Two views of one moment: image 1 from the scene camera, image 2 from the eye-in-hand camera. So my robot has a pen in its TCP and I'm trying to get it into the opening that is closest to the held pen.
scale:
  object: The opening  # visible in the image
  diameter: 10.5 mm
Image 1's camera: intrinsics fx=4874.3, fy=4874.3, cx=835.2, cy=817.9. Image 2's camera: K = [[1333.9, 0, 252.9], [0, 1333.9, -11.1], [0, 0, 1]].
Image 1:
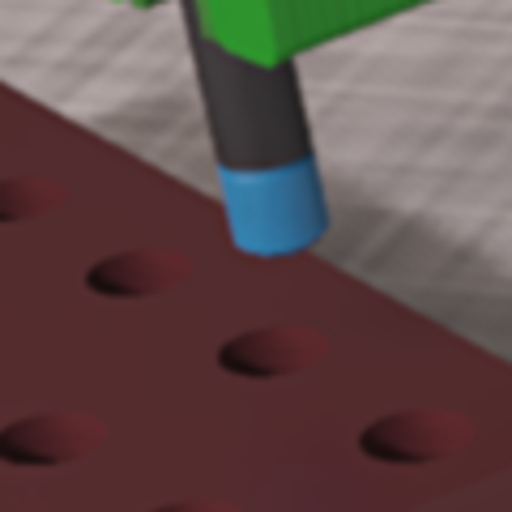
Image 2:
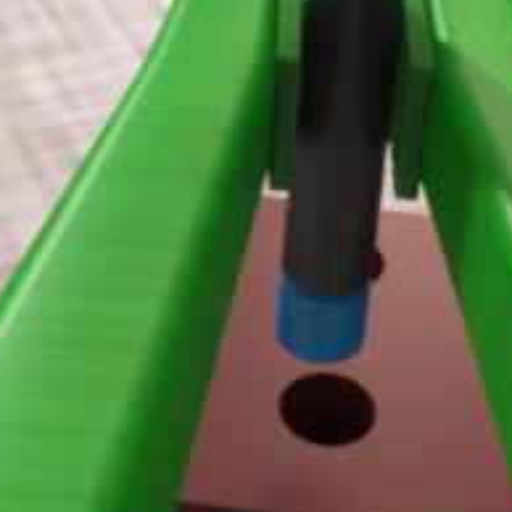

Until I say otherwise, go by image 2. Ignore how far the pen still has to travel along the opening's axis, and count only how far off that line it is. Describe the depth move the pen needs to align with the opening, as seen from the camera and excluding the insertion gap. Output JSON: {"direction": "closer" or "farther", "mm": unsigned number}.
{"direction": "farther", "mm": 2.1}

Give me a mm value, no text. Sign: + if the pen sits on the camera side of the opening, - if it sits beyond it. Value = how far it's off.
2.1

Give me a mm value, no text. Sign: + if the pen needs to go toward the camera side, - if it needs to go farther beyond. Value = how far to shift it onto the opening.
-2.1

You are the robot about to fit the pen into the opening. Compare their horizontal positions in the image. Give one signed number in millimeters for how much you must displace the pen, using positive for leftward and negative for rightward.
-1.6 mm

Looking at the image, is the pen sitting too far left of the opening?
Yes

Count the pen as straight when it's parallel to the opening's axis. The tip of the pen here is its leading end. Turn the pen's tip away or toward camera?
away

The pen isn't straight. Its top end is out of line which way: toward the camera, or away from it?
away

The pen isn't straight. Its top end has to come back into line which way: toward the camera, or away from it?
toward
